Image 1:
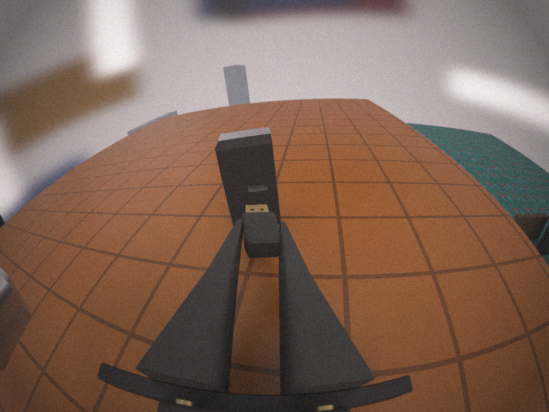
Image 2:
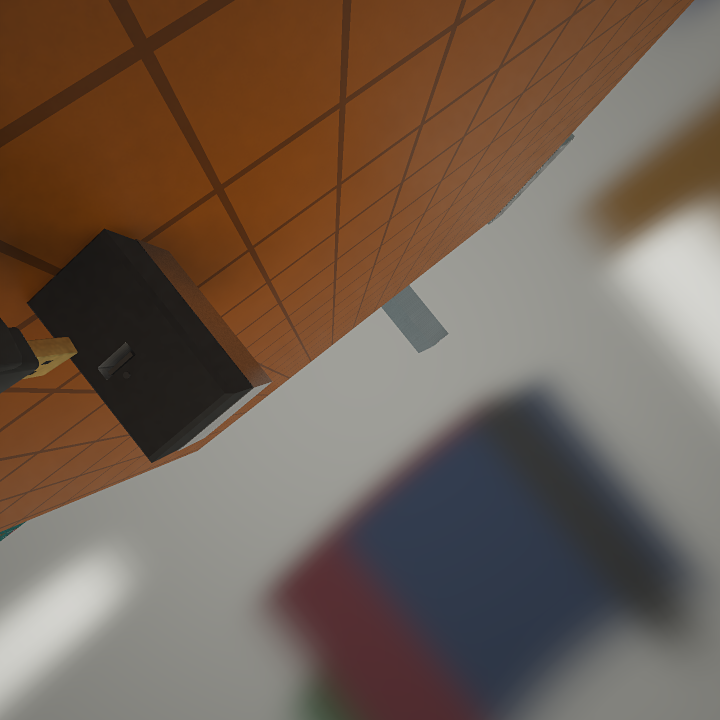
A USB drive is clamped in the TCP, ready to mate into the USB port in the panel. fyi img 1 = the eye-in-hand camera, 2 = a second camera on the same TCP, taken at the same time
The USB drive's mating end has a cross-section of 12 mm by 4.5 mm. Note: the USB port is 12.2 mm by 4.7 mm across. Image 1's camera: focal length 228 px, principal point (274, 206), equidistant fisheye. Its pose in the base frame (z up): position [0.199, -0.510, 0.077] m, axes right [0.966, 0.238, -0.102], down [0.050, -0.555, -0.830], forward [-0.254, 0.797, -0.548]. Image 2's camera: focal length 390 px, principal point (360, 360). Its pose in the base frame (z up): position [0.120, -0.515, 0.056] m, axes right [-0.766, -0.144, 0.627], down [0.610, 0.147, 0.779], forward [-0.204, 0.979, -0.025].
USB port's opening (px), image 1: (257, 187)
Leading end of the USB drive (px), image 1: (256, 207)
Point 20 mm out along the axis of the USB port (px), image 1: (258, 204)
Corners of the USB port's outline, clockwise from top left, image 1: (247, 185), (266, 183), (267, 189), (248, 192)
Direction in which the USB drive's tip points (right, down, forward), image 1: [-0.16, -0.50, 0.85]
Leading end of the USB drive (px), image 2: (56, 356)
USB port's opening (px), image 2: (116, 361)
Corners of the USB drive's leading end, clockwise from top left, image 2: (34, 359), (69, 336), (78, 352), (43, 375)
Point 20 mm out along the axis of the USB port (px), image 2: (56, 366)
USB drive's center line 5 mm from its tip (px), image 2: (36, 358)
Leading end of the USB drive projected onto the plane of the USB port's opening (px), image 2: (116, 353)
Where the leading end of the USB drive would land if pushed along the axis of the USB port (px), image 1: (255, 190)
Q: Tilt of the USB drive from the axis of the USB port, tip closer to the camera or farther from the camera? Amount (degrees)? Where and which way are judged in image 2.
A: Closer, 3°
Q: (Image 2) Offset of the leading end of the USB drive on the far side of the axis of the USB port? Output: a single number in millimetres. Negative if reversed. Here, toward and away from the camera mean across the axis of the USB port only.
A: -0.2
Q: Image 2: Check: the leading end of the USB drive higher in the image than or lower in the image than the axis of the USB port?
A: Higher
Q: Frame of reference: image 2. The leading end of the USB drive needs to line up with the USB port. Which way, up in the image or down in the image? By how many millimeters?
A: Down, 2.5 mm
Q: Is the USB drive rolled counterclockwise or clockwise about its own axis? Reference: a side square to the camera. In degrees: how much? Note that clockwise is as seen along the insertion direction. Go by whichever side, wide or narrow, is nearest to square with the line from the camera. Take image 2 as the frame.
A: Counterclockwise, 21°
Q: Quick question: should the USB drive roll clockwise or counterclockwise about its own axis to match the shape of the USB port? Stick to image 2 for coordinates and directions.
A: Counterclockwise
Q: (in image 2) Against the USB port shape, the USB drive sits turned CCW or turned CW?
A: CW
